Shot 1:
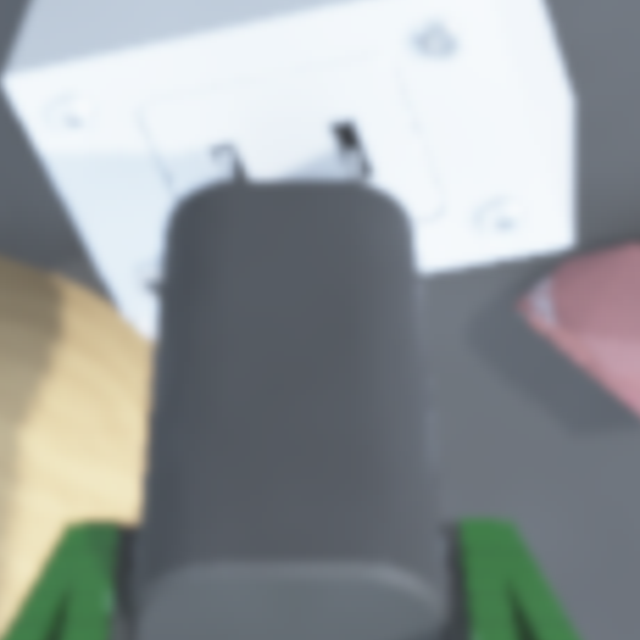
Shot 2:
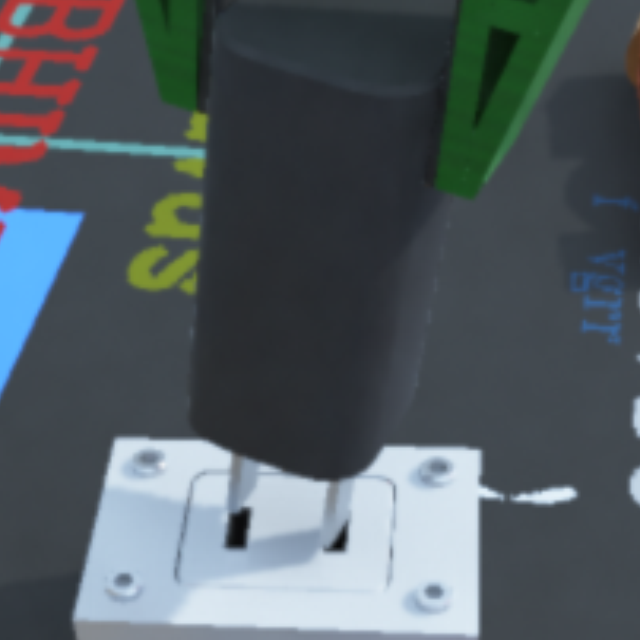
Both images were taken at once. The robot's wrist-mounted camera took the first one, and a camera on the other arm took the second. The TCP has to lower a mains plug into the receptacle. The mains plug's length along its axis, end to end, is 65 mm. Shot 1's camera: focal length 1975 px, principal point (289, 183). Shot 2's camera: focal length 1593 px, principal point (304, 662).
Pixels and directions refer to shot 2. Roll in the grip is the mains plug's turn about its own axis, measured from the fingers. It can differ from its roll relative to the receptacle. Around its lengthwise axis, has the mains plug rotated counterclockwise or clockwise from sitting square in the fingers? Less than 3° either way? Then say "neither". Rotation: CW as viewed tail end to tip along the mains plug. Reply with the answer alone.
neither
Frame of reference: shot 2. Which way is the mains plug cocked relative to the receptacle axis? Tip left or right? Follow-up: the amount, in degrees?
left, 8°
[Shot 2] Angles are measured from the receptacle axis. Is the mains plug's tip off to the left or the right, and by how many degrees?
The left, 8°
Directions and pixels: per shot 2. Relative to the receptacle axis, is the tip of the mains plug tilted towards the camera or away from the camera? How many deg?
towards, 1°
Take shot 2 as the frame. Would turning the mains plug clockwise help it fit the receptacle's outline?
No.
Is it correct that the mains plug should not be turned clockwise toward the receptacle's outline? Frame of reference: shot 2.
Yes
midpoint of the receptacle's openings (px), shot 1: (292, 161)
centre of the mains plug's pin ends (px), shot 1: (289, 174)
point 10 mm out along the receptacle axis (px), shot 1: (280, 225)
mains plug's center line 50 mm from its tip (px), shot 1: (289, 539)
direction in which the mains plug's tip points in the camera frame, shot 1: [0.00, -0.58, 0.81]
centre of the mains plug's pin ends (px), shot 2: (286, 516)
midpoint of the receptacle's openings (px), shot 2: (287, 529)
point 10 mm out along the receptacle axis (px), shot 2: (284, 470)
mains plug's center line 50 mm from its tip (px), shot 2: (335, 159)
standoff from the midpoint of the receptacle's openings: 2.2 mm
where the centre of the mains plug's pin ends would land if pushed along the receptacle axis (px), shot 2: (287, 529)
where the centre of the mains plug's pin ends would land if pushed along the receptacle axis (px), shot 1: (291, 160)
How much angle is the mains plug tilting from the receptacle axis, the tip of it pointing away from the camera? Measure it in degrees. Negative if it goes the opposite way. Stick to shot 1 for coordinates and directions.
+5
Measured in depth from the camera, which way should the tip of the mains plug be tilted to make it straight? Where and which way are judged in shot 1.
Toward the camera
